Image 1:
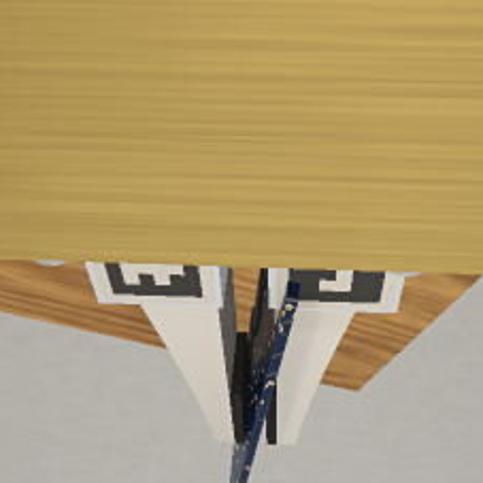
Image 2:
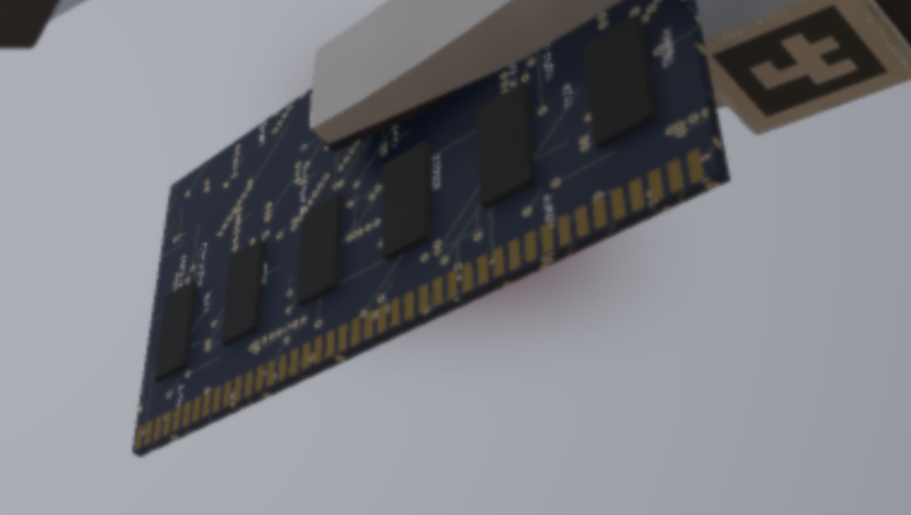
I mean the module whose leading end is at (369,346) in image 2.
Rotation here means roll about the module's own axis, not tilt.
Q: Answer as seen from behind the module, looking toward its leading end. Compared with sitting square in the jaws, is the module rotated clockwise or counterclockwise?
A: clockwise
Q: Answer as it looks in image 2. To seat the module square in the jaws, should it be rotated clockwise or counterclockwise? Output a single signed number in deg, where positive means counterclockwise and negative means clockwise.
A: -9
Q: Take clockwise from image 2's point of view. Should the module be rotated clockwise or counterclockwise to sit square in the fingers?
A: clockwise
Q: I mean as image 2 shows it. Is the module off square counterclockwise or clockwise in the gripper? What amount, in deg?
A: counterclockwise, 9°
